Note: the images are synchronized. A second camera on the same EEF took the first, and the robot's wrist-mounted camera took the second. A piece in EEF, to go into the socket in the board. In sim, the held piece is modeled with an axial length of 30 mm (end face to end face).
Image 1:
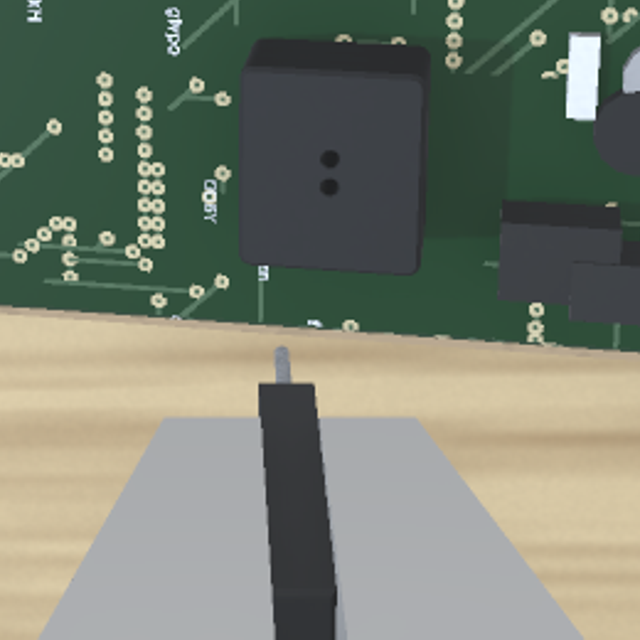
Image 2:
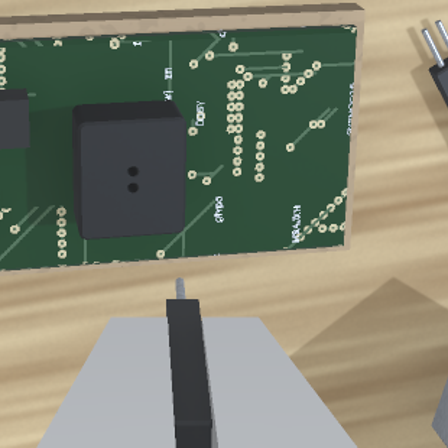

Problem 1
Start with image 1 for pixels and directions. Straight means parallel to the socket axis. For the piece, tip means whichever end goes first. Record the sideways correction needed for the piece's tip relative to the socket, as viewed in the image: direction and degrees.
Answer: Right, 9°

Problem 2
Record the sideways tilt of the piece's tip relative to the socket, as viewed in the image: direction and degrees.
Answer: Left, 9°

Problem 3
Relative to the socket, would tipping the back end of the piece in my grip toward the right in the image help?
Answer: No
